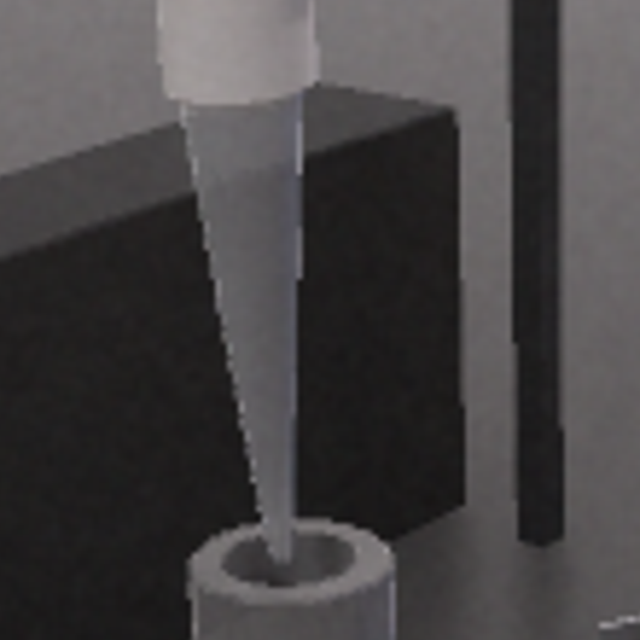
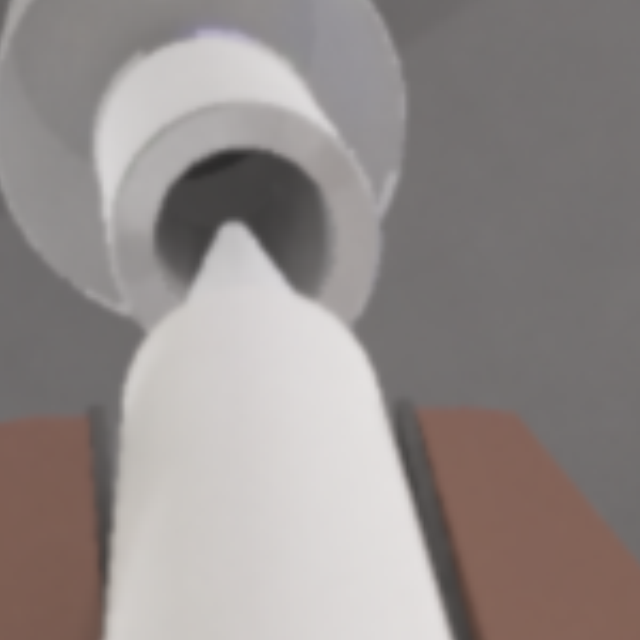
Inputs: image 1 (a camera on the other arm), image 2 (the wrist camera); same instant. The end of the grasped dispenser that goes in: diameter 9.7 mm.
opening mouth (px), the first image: [290, 558]
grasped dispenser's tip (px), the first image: [281, 557]
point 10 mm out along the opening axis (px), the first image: [283, 445]
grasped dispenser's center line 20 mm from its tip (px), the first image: [260, 331]
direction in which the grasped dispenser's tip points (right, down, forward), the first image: [0.00, 0.90, 0.43]
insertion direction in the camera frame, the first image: [-0.02, 0.92, 0.39]
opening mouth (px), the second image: [244, 238]
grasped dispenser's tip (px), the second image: [233, 238]
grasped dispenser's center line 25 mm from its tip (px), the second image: [243, 334]
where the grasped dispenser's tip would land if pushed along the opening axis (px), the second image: [233, 237]
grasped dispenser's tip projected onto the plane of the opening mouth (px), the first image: [281, 559]
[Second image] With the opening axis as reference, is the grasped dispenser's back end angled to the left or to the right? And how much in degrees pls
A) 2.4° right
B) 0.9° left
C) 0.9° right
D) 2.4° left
D
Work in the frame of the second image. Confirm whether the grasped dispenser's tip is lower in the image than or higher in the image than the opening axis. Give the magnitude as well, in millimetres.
0.1 mm higher
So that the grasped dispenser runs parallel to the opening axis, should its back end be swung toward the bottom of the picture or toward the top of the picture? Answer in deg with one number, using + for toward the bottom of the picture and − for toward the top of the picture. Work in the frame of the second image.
-1.8
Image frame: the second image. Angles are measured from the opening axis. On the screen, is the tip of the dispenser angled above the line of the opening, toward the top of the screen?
Yes
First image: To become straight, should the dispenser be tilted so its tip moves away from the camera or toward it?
It should be tilted so its tip moves toward the camera.
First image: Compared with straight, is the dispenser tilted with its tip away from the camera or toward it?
It's tilted with its tip away from the camera.
